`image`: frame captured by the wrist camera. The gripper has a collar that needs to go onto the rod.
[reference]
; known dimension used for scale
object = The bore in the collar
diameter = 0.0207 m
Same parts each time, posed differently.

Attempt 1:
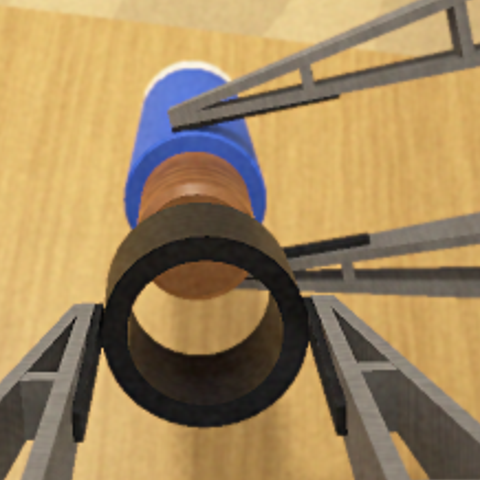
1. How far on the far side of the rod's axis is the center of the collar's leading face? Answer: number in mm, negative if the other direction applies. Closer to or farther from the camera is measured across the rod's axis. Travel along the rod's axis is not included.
2.5
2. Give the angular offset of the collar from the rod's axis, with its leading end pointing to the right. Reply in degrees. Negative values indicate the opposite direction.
-2.0

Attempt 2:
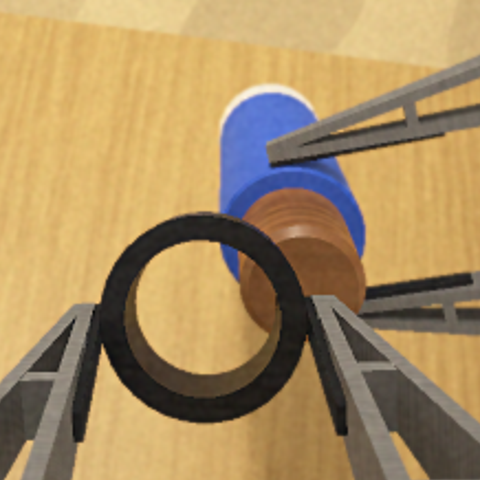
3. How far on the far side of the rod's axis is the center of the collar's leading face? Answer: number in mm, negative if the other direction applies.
-3.0

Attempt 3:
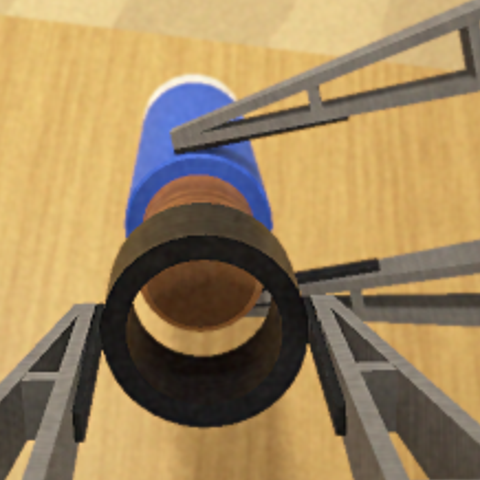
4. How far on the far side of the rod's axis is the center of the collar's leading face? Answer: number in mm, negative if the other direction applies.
0.1
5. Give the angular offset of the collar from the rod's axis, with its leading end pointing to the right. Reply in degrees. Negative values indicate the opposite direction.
-0.1

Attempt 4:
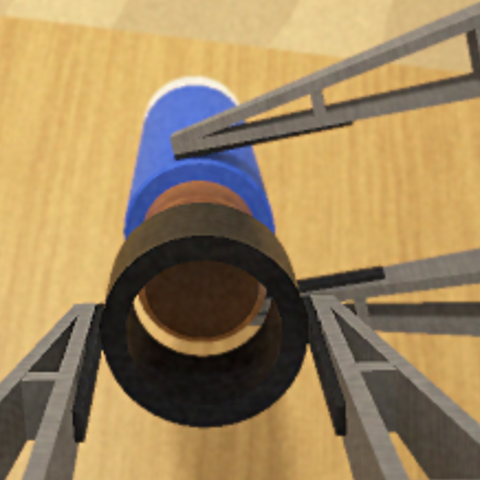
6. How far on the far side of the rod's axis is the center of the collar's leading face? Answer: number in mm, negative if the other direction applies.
0.0
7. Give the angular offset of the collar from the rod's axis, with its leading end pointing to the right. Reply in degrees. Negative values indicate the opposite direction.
0.0

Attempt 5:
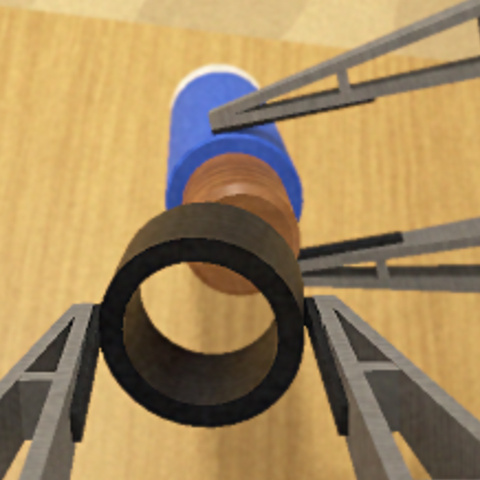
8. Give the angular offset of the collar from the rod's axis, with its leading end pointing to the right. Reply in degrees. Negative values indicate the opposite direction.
6.5

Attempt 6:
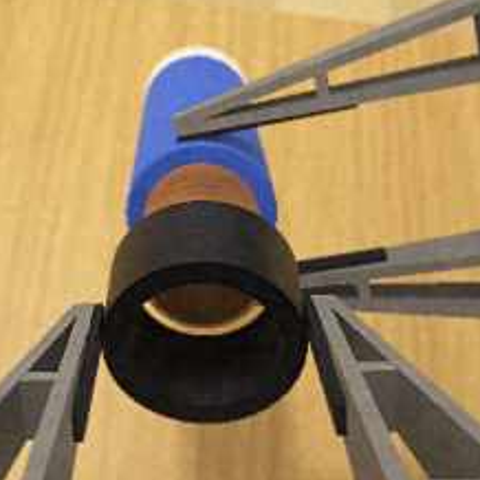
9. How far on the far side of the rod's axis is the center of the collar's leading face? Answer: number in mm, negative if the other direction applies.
-0.2
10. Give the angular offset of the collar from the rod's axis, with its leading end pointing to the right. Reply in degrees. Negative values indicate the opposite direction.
1.4

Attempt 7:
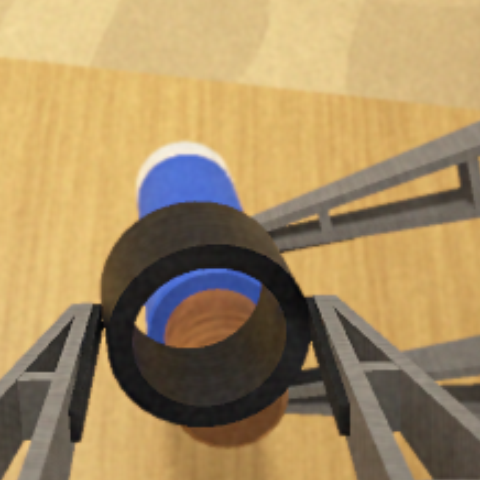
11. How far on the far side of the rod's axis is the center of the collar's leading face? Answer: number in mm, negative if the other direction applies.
-27.4
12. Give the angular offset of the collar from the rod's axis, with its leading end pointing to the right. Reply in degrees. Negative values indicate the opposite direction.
-3.6
